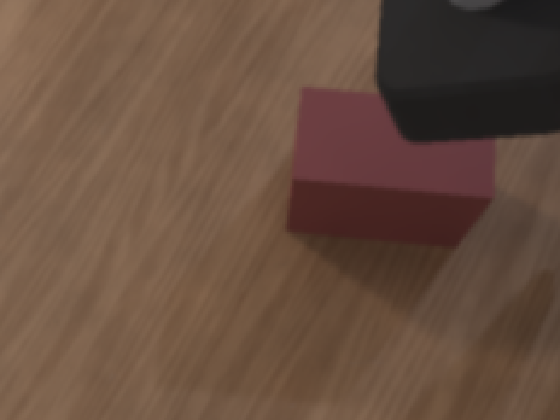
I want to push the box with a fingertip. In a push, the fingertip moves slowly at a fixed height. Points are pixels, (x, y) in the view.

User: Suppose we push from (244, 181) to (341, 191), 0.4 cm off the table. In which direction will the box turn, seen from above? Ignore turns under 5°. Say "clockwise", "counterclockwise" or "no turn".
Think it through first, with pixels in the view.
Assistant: In the view, it goes mostly right.
The center of mass is at (384, 172). Projected to the push's height, it's at (375, 194).
The push's line passes through the center of mass.
Pushing right, through the center of mass, slides it with almost no turn.
Answer: no turn
